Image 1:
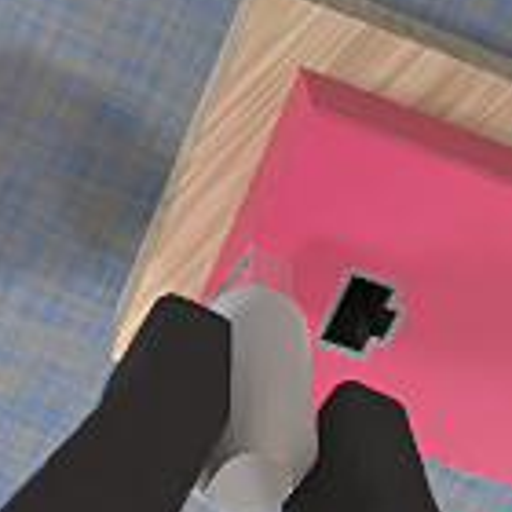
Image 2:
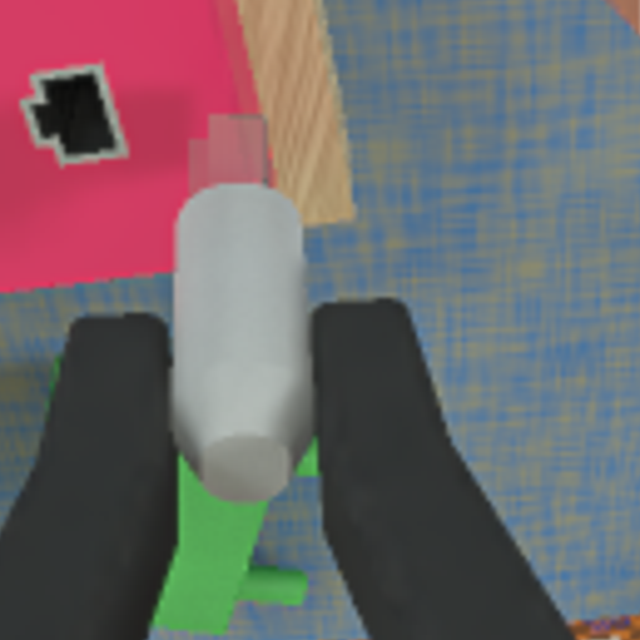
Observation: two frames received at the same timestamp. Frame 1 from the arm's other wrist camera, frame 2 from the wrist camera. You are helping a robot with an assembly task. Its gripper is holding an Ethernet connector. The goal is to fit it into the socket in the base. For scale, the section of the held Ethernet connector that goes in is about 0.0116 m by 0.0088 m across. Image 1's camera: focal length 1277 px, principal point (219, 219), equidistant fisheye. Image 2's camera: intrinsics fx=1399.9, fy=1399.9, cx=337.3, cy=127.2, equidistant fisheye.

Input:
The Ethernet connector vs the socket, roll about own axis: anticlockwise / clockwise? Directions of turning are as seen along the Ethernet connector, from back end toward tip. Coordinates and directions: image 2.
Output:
Clockwise
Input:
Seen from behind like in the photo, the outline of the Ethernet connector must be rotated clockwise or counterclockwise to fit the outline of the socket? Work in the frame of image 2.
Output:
counterclockwise
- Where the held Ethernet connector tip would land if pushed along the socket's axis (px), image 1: (246, 257)
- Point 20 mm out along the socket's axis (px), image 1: (373, 385)
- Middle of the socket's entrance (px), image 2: (79, 115)
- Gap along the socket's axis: 8 mm
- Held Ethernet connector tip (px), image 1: (248, 283)
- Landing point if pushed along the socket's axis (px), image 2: (238, 112)
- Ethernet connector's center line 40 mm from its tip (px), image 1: (249, 448)
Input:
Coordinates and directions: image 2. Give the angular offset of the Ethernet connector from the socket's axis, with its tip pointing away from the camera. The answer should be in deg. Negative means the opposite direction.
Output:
1
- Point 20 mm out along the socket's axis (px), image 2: (60, 222)
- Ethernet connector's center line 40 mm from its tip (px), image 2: (243, 407)
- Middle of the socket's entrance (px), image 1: (357, 314)
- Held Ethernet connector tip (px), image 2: (236, 154)
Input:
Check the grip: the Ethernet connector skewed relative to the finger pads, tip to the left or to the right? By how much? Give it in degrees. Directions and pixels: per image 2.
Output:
0°
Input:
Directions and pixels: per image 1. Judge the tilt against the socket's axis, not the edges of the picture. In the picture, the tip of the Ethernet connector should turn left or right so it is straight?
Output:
left
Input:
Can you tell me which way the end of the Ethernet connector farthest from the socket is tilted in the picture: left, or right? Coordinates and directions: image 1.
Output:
Left
